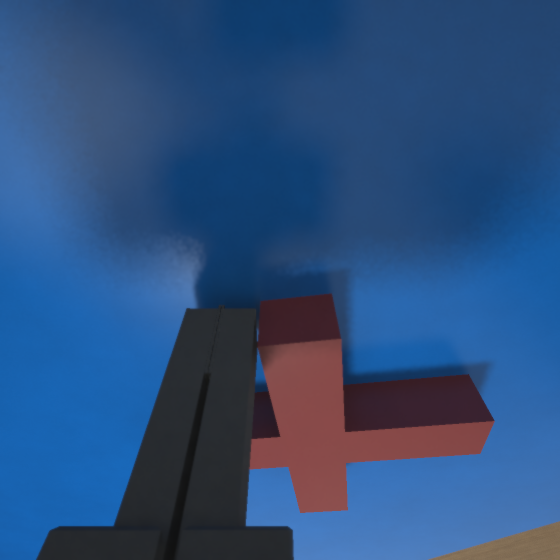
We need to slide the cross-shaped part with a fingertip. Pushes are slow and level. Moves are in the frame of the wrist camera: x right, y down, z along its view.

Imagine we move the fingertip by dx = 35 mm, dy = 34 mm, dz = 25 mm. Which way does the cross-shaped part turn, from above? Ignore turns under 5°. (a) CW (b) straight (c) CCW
a

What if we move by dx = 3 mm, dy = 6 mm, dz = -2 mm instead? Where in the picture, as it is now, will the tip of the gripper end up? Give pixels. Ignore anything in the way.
(230, 343)

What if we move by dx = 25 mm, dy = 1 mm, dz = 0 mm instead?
(289, 327)

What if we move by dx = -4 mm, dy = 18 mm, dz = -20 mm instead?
(200, 391)

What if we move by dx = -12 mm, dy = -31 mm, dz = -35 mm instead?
(159, 230)
